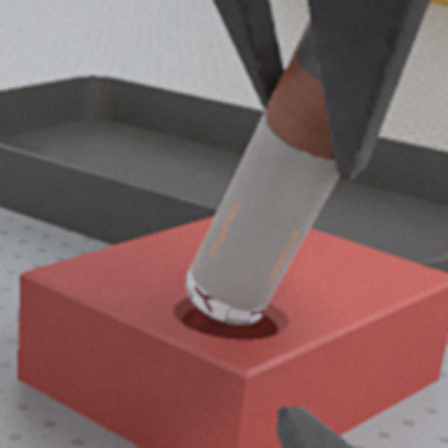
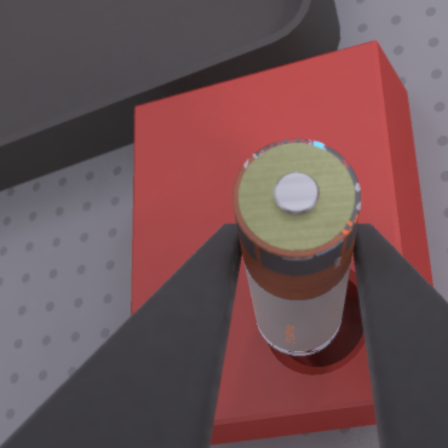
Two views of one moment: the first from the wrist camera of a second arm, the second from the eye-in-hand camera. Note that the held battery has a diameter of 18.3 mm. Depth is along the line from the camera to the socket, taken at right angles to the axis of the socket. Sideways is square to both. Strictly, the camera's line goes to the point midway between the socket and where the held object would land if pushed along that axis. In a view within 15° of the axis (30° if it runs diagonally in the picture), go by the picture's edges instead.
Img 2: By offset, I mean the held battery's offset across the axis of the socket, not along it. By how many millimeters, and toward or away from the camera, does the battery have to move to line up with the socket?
2.3 mm toward the camera.
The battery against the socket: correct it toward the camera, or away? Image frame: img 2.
toward the camera
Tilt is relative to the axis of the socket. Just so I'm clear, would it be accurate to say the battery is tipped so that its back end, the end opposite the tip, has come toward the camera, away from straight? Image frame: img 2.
Yes
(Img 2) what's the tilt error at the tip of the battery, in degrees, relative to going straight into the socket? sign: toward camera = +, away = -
-18°
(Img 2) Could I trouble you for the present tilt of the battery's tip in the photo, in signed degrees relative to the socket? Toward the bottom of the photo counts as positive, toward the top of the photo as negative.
+13°
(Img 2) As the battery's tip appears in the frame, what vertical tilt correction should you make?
Tip tilted up
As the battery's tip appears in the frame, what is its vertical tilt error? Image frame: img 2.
Tip tilted down
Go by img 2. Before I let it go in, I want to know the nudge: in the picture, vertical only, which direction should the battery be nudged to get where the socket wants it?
Up
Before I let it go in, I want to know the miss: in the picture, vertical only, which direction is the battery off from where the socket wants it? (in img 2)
Down
